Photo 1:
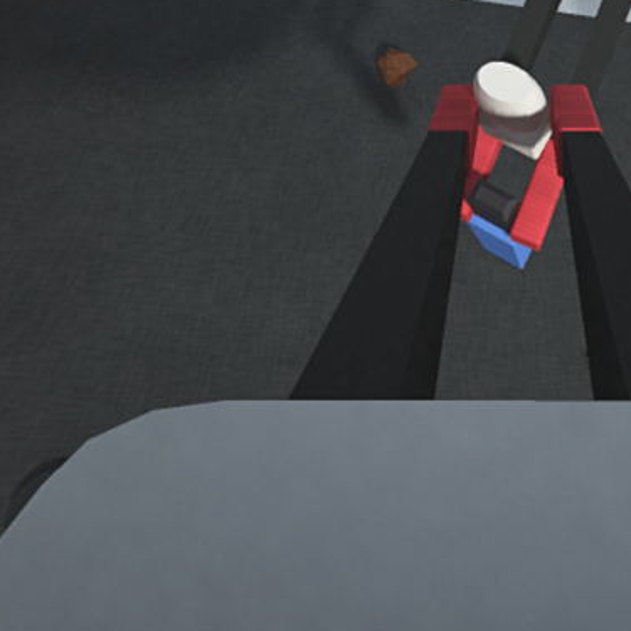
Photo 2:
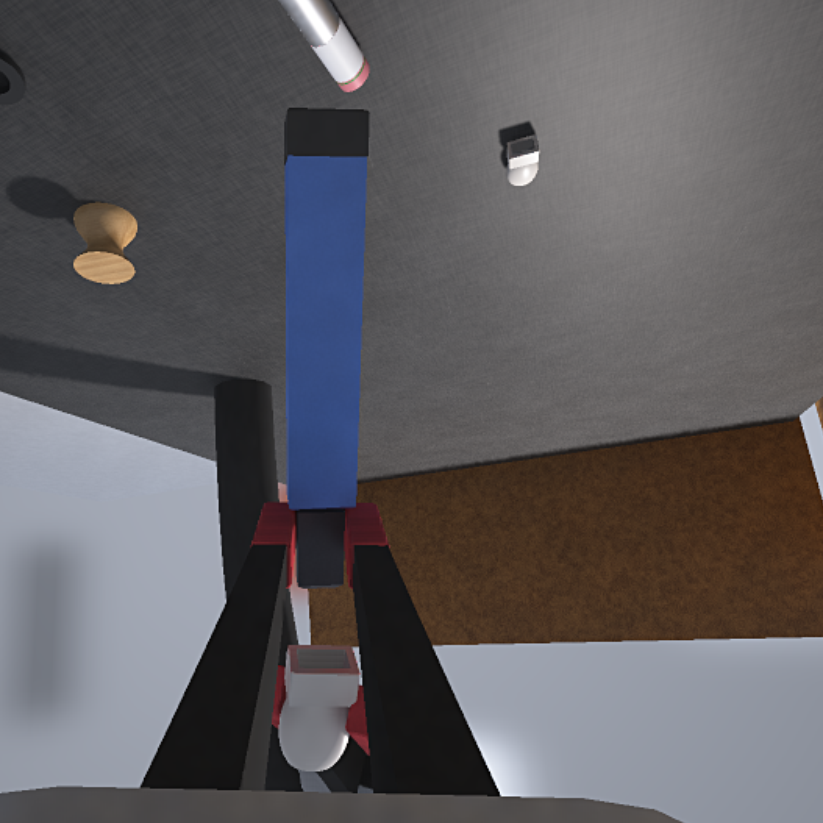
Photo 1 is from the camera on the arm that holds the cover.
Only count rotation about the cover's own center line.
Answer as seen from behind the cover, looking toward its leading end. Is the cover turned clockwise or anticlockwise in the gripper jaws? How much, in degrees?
30° clockwise

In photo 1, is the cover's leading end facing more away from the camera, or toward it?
away

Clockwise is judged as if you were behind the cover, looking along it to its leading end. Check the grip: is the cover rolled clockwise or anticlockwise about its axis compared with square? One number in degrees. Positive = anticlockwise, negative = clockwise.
-30

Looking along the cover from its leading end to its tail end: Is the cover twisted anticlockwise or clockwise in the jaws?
anticlockwise
